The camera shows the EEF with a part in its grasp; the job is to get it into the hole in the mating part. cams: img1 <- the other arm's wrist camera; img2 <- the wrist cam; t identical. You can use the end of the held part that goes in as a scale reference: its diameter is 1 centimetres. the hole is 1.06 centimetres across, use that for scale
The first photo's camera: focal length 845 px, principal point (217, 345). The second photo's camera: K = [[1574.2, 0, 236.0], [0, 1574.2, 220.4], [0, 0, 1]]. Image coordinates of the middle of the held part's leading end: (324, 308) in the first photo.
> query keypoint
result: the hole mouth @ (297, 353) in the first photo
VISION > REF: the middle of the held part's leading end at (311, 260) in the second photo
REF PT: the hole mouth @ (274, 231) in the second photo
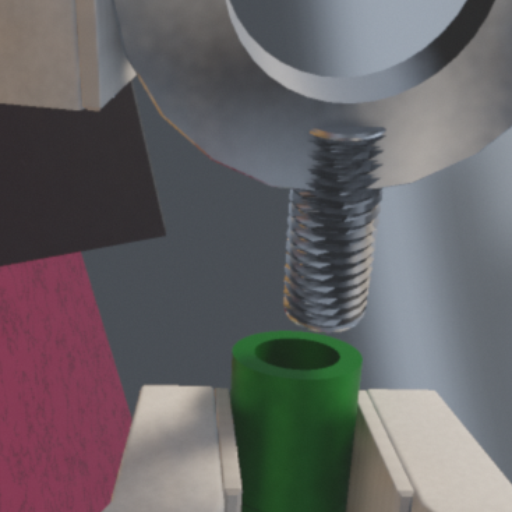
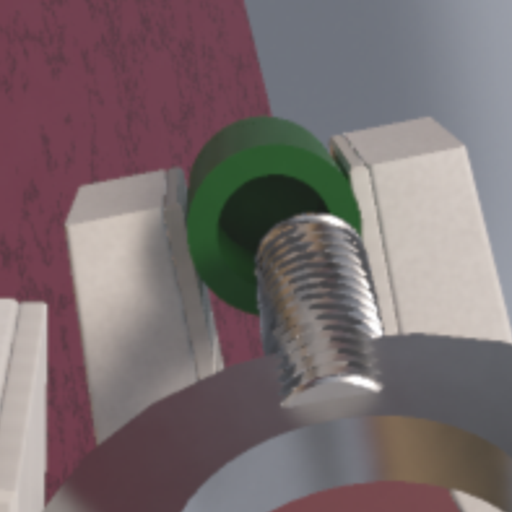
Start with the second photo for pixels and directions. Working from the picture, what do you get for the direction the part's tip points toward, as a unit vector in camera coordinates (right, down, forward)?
[-0.04, -0.49, 0.87]
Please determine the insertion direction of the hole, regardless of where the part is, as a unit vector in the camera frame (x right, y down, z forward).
[-0.03, -0.17, 0.98]
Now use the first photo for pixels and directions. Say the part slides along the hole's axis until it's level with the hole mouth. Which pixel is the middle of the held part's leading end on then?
(319, 359)
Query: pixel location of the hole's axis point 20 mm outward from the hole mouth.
(309, 192)
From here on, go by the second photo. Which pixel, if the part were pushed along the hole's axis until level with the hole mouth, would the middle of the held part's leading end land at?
(305, 246)
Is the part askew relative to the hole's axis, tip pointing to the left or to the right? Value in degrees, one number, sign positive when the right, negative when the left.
-1
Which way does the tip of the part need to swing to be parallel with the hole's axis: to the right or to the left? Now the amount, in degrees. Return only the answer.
right, 1°
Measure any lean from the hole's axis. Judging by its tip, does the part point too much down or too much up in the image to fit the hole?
up
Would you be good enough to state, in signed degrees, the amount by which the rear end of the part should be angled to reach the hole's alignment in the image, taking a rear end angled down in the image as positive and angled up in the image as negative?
-19°
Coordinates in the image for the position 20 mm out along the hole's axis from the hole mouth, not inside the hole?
(288, 277)
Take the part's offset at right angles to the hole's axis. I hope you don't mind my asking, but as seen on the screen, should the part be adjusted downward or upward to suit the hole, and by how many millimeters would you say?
Upward, 1 mm
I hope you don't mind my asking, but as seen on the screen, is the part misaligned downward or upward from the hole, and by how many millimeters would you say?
Downward, 1 mm
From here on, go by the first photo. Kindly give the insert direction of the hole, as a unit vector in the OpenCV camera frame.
[-0.04, 0.93, 0.36]
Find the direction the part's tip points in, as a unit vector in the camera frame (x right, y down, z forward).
[0.00, 0.76, 0.65]
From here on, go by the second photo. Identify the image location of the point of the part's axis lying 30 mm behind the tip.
(345, 477)
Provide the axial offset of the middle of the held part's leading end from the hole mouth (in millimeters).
7 mm
